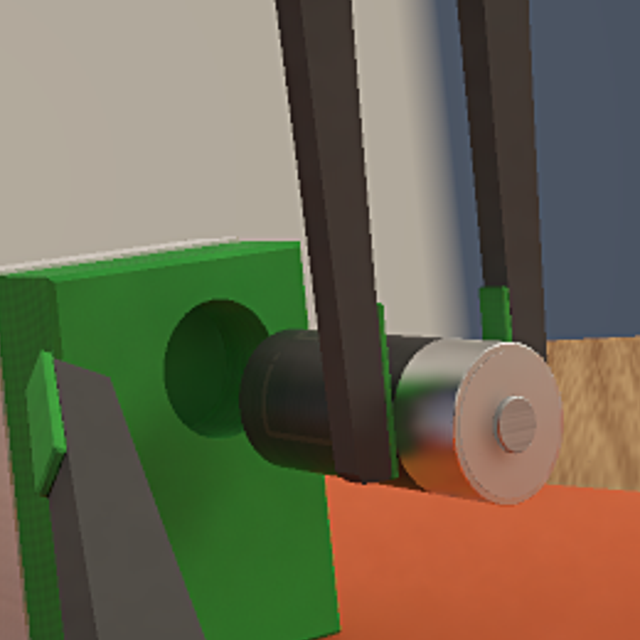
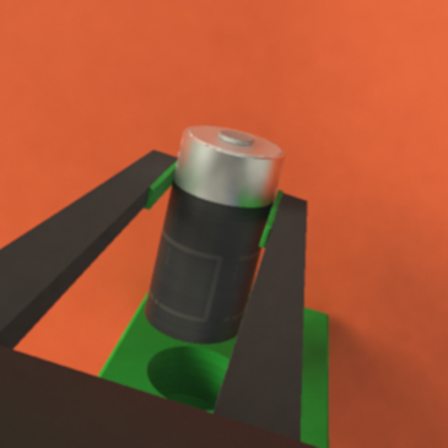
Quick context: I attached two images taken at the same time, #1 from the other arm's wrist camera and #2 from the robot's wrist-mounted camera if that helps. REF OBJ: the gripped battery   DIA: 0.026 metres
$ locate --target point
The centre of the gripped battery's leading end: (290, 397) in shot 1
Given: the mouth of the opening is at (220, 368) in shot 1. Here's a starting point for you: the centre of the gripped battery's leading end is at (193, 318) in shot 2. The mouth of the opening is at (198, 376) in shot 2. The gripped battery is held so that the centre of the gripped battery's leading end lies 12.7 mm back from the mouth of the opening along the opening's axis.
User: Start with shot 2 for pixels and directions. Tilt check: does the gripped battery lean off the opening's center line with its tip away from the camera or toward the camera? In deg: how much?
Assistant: 0.8° toward
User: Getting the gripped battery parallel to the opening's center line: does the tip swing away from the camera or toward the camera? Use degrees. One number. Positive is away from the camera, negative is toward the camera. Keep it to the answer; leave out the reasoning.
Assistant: 0.8
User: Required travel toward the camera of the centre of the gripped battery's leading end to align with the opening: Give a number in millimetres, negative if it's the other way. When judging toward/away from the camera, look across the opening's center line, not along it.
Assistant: 5.8
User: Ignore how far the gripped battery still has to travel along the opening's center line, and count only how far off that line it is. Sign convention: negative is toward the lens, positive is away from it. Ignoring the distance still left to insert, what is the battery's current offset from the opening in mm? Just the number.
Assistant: 5.8
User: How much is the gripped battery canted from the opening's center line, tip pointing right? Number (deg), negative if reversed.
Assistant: 2.7
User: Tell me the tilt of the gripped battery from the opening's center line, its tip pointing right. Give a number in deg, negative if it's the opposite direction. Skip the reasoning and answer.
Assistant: 2.7
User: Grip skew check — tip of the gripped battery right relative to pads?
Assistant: yes
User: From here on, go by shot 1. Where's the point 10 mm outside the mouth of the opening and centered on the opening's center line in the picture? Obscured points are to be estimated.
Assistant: (254, 372)
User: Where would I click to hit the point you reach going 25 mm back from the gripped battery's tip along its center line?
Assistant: (392, 409)
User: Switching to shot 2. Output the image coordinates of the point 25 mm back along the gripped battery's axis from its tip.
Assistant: (214, 232)
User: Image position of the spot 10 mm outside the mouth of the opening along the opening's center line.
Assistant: (208, 343)
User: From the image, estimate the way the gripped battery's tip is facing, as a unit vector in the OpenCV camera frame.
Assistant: [-0.25, 0.94, 0.22]
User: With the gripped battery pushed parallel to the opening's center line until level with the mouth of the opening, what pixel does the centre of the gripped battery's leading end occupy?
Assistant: (181, 359)
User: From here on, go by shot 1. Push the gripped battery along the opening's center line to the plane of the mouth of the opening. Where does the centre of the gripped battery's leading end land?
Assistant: (247, 392)
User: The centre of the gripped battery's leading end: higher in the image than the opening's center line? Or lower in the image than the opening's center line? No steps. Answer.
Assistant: lower
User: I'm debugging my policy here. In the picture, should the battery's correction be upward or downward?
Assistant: Upward
